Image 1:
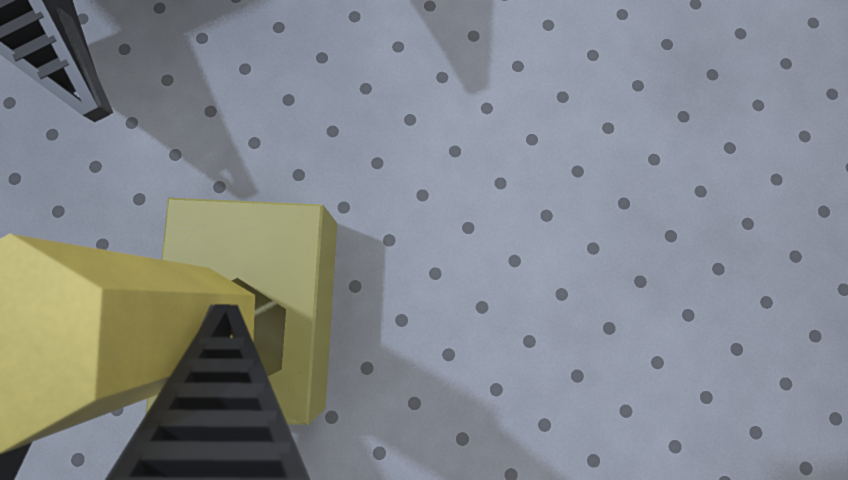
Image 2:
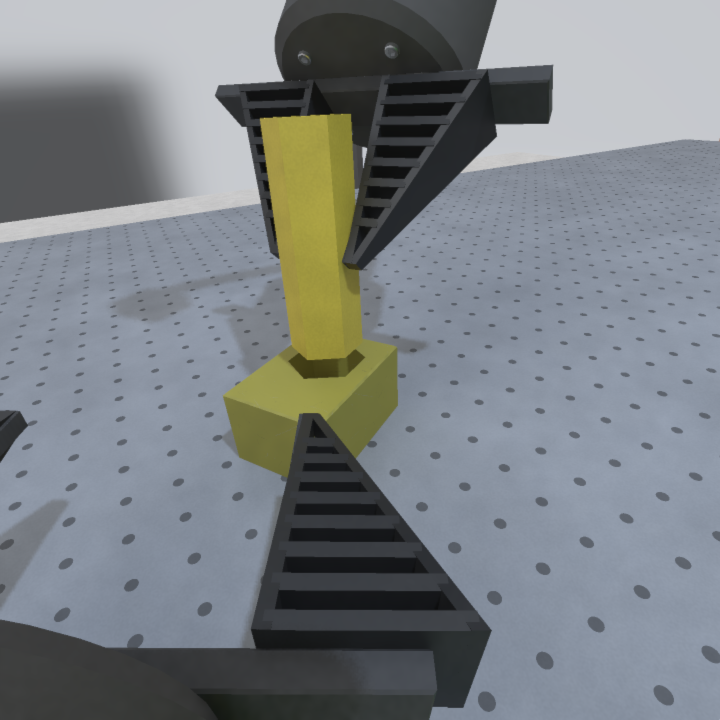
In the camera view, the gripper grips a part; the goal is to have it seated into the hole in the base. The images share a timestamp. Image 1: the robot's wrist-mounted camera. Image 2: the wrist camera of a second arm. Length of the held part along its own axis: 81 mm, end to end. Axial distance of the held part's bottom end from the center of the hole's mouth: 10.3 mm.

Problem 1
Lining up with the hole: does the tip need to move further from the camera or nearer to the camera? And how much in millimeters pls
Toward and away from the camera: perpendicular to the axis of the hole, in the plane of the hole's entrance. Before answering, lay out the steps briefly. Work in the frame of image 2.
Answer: Image 2: tip at [327, 344], hole at [326, 359]
Image 1: tip at [206, 322], hole at [232, 336]
Let g be the gap along the axis, d the offset away from image 2's camera, and s the offset to the right in image 2
s ≈ 0.9 mm
In image 2 it looks 6.0 mm out along the axis: 0.86 g + 0.51 d = 6.0
In image 1 it looks -4.3 mm across the axis (down is positive): 0.86 d + 0.5 s = -4.3
Solving: g = 10.3 mm, d = -5.5 mm
Answer: further, 5.5 mm
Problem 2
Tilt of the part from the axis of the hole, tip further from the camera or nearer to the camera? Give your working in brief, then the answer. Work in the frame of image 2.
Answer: If it were straight, the part would be seen about 61° from end-on
It's seen about 63° from end-on
Its tail end leans 63 - 61 = 2° further from the camera, so its tip points nearer to the camera
Answer: nearer
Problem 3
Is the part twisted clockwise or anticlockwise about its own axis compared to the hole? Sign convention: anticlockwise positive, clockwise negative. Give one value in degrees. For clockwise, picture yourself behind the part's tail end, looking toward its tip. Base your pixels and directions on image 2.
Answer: 2
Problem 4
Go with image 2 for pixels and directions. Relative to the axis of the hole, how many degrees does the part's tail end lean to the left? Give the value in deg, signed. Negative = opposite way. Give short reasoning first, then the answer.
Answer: Tip at [327, 344]
50 mm back along its center line: [315, 216]
If it were straight, that would be at [313, 218]
The difference has a component of 1.5 px to the right
At about 2.88 px/mm, that's 1.5 / 2.88 = 0.5 mm
Its tail end leans asin(0.5 / 50) = 1° that way, so its tip points to the left
Answer: -1
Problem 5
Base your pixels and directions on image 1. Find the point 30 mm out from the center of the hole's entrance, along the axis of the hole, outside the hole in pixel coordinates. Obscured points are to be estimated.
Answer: [193, 339]
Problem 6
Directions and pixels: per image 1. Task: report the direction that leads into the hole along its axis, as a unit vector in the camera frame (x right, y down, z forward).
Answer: [-0.02, 0.14, 0.99]
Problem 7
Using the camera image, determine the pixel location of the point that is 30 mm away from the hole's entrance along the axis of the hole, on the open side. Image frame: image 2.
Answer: [319, 293]
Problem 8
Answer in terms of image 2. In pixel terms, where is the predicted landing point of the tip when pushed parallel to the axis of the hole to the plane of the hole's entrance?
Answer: [329, 365]
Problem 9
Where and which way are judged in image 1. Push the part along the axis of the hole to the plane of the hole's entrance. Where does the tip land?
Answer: [219, 322]
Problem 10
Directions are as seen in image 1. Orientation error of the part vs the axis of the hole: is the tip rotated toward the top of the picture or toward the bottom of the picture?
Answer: up
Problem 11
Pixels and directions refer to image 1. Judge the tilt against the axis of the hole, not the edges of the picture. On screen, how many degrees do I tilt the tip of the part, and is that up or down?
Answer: 2°, down
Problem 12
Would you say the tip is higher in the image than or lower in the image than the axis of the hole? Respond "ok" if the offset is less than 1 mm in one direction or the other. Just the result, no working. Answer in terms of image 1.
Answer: higher
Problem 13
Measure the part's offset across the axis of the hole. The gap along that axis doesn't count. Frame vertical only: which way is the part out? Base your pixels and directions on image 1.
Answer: Toward the top
